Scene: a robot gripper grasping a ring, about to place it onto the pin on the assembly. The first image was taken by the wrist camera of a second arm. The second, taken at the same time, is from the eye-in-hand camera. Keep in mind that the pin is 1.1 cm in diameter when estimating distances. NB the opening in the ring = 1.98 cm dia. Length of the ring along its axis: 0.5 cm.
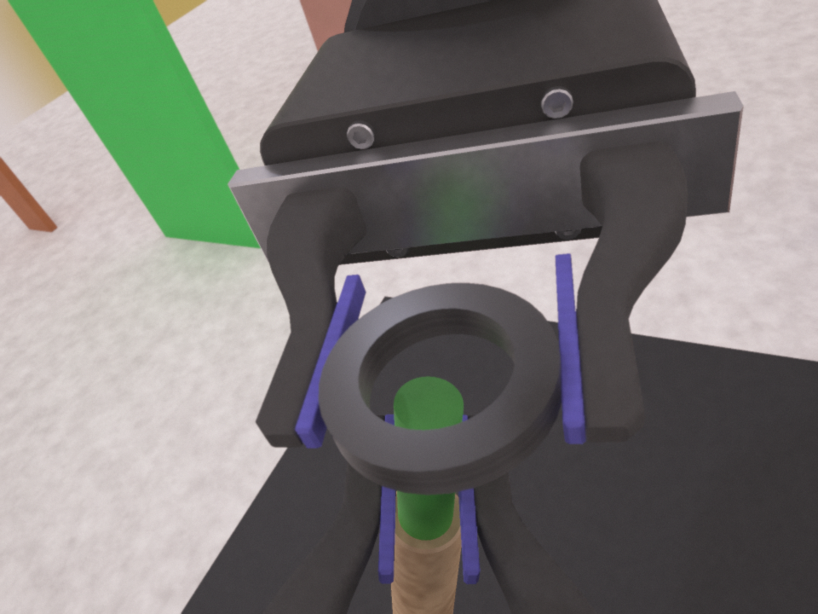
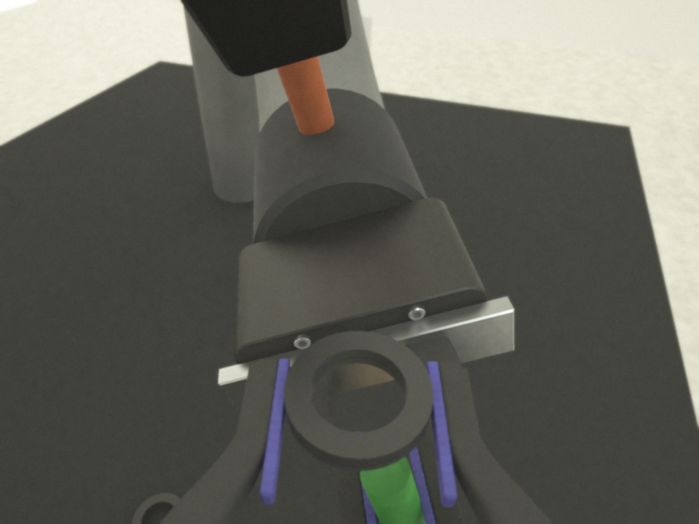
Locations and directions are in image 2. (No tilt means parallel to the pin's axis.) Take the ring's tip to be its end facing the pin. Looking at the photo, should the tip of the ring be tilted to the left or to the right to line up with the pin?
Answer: To the right.

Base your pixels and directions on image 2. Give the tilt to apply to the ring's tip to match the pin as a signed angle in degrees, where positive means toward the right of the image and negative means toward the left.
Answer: +13°

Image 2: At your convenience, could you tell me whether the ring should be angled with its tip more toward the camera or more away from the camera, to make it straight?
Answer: Toward

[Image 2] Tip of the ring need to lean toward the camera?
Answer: Yes

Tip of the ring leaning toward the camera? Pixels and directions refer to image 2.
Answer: No

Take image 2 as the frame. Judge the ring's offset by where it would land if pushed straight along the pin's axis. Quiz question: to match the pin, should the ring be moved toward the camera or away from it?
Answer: Toward it

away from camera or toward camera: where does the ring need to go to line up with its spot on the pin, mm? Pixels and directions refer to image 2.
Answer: toward camera, 9 mm

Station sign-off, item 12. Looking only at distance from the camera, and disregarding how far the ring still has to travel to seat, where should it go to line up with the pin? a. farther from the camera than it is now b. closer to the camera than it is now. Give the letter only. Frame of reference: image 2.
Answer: b
